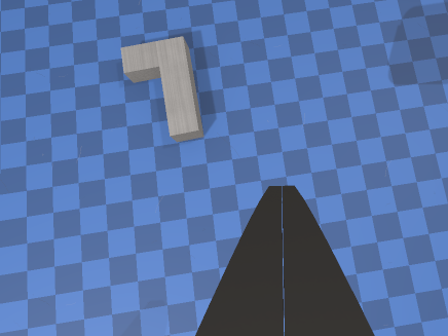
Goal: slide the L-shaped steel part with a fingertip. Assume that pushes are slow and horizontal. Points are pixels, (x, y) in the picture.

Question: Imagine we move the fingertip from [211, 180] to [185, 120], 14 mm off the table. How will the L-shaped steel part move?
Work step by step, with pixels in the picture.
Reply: In the picture, it goes mostly up.
The center of mass is at [170, 82].
The push's line passes through the center of mass.
Pushing up, through the center of mass, slides it with almost no turn.
Answer: It slides along with almost no turn.
